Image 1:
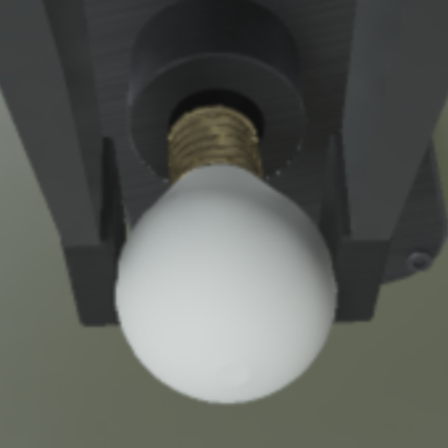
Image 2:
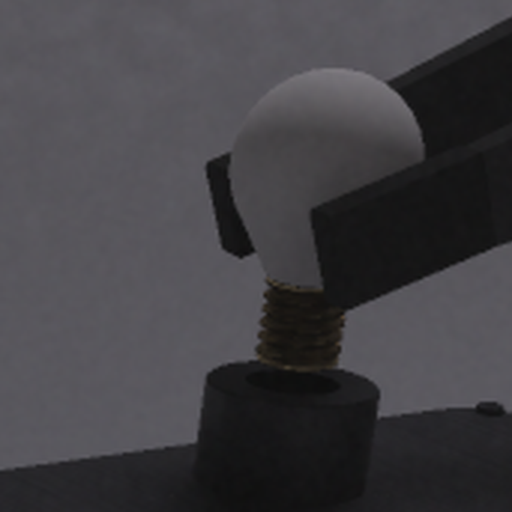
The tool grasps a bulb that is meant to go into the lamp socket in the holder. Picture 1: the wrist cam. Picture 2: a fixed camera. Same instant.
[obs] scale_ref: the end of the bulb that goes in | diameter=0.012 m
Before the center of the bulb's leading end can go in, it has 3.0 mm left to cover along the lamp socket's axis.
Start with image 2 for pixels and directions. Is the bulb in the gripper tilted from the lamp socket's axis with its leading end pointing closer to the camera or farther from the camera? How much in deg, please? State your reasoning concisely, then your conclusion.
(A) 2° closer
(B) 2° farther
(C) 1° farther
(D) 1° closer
If it were straight, the bulb would be seen about 76° from end-on
It's seen about 74° from end-on
Its back end leans 76 - 74 = 2° closer to the camera, so its leading end points farther from the camera
Final answer: B

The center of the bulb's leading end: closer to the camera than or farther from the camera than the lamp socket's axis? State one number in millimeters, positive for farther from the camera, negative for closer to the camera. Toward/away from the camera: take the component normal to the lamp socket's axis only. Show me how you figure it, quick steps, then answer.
Image 2: leading end at (296, 360), lamp socket at (293, 382)
Image 1: leading end at (212, 138), lamp socket at (216, 127)
Let g be the gap along the axis, d the offset away from image 2's camera, and s the offset to the right in image 2
s ≈ 0.0 mm
In image 2 it looks 3.1 mm out along the axis: 0.97 g + 0.25 d = 3.1
In image 1 it looks -0.6 mm across the axis (right is positive): -0.86 d + 0.52 s = -0.6
Solving: g = 3.0 mm, d = 0.7 mm
Final answer: 0.7
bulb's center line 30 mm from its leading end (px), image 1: (227, 307)
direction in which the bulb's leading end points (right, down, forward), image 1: [0.00, -0.59, 0.80]
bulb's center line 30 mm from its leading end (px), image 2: (329, 145)
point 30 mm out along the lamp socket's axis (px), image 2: (325, 166)
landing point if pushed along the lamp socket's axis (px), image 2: (293, 380)
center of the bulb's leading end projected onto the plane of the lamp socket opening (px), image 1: (212, 124)
